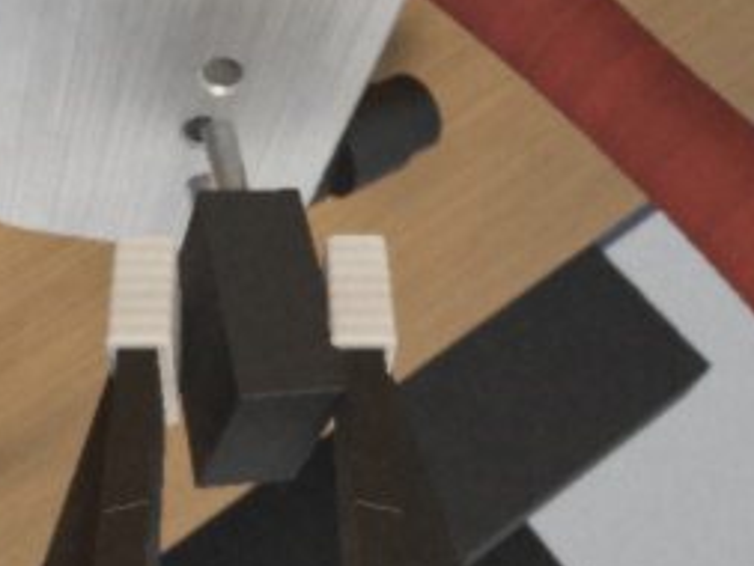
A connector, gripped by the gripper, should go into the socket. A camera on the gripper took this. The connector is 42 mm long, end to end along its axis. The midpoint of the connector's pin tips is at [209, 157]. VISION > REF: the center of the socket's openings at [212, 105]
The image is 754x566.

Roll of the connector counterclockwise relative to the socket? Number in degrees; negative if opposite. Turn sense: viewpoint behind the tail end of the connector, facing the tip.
2

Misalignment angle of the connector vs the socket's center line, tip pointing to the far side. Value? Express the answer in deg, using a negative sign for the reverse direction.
-5

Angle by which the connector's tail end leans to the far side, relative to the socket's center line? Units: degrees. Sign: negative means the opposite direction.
5
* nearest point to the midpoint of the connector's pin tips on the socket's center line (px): [212, 148]
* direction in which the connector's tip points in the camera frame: [-0.18, -0.78, 0.60]
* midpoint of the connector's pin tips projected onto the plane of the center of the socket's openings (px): [209, 114]
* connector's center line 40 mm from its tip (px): [265, 424]

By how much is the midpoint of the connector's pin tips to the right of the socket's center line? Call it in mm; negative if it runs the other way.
0

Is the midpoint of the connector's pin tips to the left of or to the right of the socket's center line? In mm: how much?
0 mm
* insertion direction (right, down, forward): [-0.01, -0.73, 0.68]

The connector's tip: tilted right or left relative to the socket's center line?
left

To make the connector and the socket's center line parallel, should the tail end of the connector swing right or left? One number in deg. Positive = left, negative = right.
10

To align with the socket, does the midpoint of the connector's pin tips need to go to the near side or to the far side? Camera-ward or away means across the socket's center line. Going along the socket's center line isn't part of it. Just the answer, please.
near side

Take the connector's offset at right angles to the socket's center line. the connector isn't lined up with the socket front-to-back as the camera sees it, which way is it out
back, away from the camera

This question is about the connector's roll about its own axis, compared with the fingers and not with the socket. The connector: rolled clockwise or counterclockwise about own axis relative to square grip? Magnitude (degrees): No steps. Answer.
clockwise, 13 degrees

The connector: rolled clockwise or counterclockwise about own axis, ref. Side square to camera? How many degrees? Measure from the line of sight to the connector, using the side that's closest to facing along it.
clockwise, 19 degrees
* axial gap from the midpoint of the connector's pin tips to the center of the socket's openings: 8 mm
